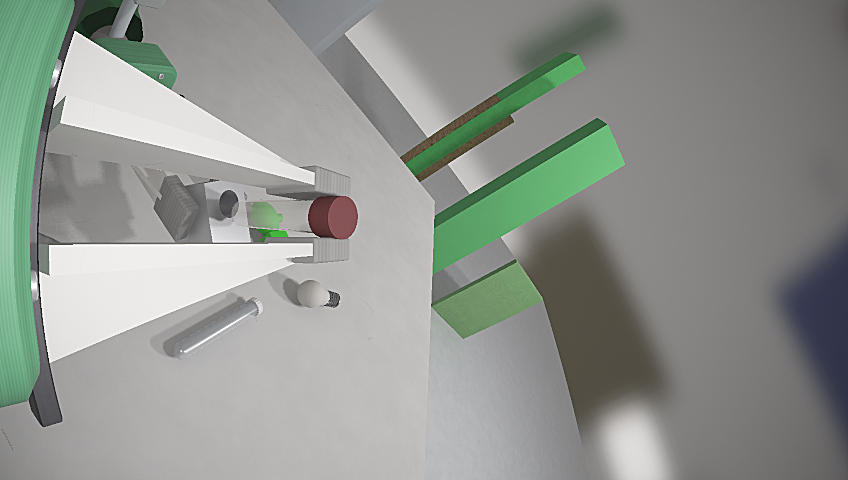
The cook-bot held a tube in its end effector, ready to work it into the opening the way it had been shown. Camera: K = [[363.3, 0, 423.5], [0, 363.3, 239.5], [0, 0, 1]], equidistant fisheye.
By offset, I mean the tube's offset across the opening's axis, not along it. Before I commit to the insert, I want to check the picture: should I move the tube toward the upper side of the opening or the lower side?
Move it toward the upper side in the picture.
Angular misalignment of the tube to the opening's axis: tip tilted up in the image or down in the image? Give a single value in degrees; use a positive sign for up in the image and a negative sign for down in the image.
+2
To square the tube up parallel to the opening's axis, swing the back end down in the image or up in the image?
up
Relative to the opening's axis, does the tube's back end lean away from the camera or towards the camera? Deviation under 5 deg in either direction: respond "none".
towards
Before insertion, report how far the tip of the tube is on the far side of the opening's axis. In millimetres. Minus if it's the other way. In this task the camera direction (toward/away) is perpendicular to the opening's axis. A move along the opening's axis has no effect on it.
+0.7
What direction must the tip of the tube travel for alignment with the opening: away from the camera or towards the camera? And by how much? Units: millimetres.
0.7 mm towards
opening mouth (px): (229, 203)
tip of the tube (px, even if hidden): (241, 213)
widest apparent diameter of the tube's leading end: 24 px
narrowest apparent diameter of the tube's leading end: 19 px
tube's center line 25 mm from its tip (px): (265, 214)
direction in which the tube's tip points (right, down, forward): [-0.86, -0.07, 0.51]
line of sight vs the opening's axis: 43 deg
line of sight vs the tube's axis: 30 deg
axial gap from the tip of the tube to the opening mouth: 9.4 mm
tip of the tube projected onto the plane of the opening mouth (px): (230, 214)
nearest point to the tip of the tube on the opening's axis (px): (240, 203)
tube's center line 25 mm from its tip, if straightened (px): (274, 212)
